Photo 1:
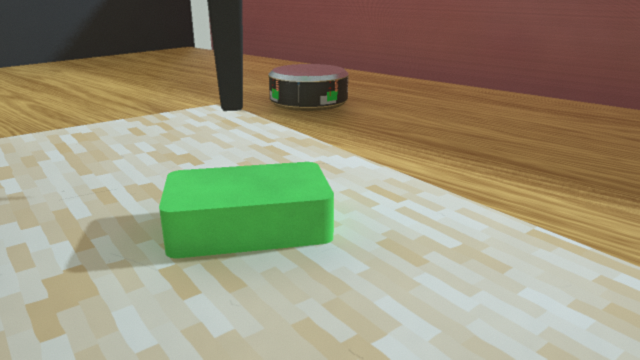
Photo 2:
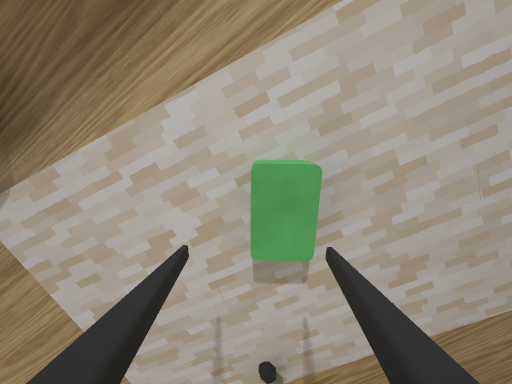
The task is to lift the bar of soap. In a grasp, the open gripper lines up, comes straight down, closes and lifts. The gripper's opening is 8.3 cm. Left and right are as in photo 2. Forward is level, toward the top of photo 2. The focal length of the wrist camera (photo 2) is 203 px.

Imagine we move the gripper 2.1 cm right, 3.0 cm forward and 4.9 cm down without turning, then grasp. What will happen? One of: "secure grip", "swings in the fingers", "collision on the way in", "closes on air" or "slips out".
secure grip

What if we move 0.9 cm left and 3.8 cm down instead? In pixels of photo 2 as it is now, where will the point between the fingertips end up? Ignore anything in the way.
(246, 224)

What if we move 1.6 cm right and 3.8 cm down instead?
(277, 225)
